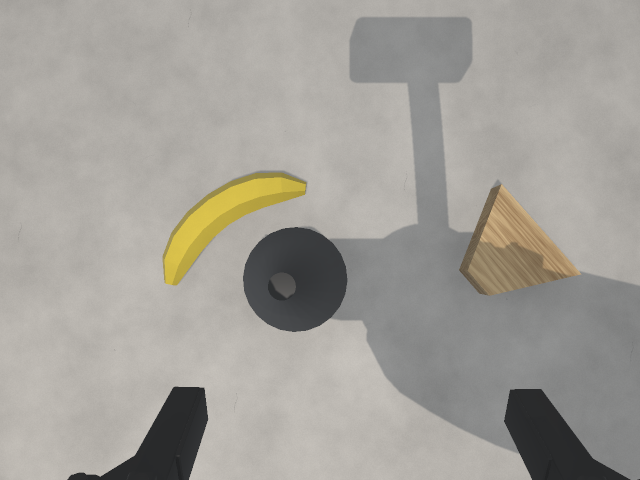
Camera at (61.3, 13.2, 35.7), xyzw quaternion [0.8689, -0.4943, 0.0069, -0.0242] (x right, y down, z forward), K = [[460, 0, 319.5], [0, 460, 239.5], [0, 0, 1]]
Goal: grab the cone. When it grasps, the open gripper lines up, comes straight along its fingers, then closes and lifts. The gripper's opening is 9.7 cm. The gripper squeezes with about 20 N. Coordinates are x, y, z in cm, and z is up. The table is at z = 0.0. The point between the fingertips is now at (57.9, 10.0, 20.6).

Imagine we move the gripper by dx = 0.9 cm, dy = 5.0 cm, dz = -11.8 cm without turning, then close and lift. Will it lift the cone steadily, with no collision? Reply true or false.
true

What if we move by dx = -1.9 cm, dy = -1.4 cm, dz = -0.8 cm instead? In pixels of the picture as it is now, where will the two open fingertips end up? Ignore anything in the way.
(219, 465) and (506, 467)

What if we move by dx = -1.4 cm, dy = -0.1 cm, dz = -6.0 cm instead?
(226, 390) and (440, 391)
